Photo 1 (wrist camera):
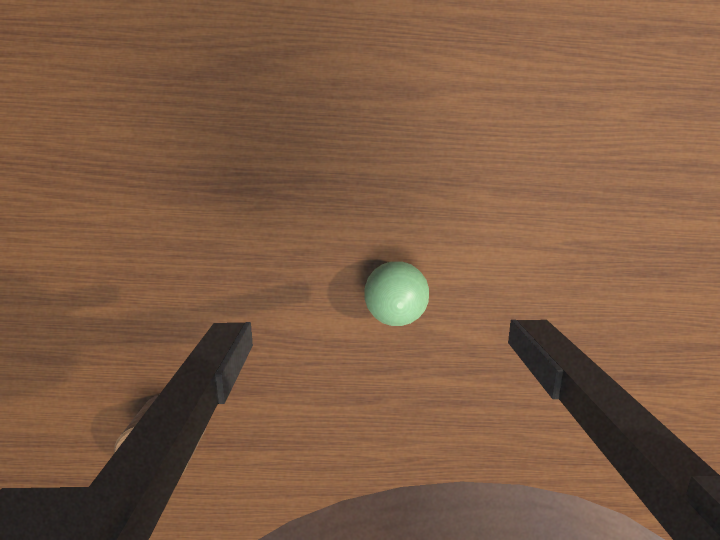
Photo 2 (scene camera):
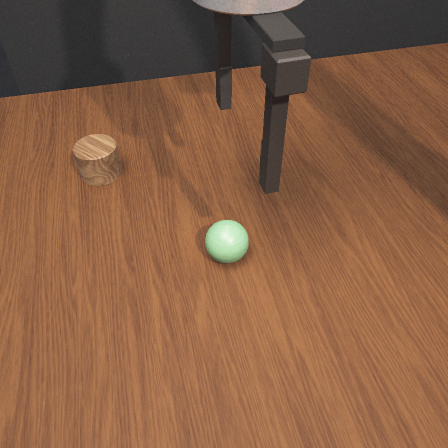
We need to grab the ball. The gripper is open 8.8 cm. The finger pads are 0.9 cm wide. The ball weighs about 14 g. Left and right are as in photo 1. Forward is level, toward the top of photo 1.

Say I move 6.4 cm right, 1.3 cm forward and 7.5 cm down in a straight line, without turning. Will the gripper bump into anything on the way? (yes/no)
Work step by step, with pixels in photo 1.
Path of the gripper's tip: (381, 332) to (497, 243)
Height above the table: 10.2 cm to 2.7 cm
Nothing is in the way.
Answer: no
